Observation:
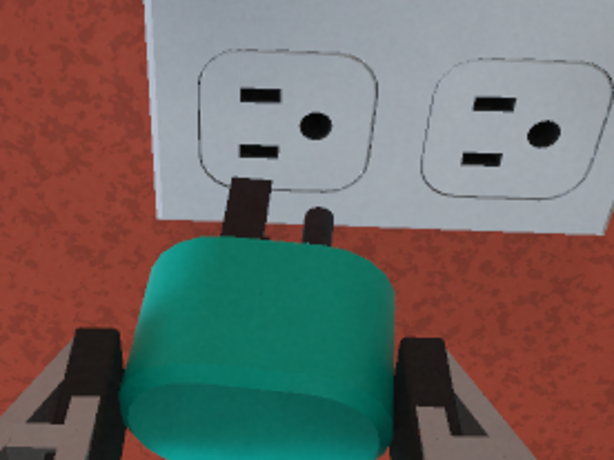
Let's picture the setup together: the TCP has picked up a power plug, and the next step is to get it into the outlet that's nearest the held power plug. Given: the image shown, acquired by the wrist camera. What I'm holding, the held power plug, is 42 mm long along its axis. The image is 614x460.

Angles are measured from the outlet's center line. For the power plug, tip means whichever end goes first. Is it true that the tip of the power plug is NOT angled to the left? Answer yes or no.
yes
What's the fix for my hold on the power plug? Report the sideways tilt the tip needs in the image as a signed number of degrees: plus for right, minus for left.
-5°
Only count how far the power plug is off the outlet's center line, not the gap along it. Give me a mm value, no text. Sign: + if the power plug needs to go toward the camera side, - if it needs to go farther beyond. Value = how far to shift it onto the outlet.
-5.8
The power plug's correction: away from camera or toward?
Away from the camera.
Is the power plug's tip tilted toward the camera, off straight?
Yes.
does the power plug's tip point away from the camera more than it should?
no
